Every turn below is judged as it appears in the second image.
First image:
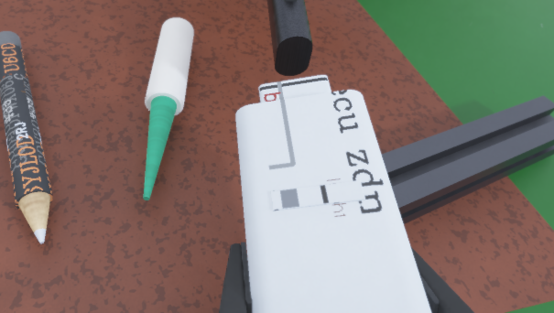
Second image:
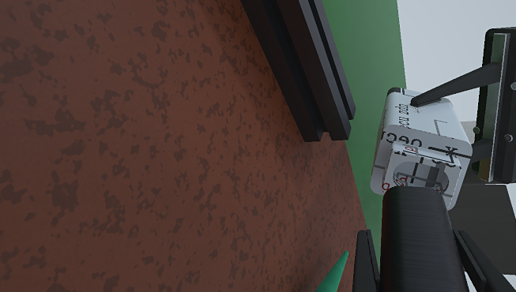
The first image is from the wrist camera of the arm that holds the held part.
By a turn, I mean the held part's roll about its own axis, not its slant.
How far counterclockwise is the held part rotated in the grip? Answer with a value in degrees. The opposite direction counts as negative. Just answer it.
-11
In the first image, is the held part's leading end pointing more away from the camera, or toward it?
away
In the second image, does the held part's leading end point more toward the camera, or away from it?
toward
